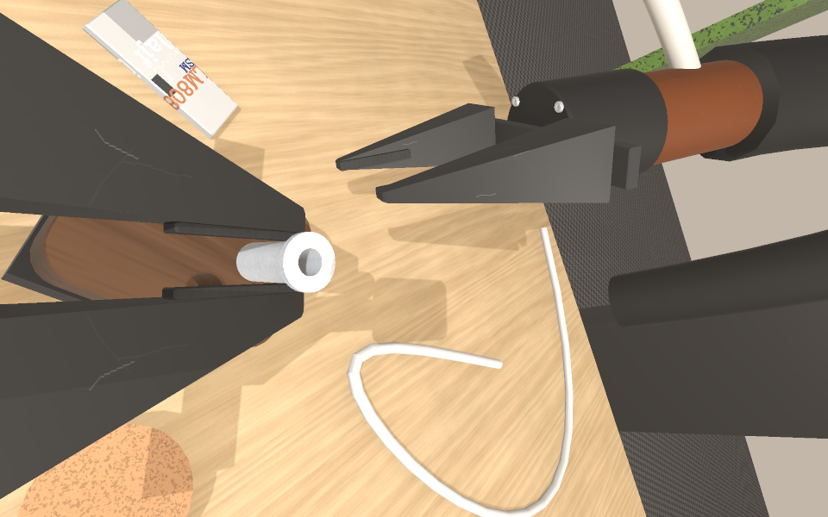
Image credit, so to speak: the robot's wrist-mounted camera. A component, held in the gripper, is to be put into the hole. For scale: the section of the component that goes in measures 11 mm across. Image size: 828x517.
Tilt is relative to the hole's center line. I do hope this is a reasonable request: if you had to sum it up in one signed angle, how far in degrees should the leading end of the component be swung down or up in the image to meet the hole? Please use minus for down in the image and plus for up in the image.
-4°
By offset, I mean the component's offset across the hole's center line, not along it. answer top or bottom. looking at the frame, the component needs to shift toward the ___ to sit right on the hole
bottom
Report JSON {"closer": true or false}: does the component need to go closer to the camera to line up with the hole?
{"closer": false}
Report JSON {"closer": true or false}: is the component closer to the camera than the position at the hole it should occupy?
{"closer": true}
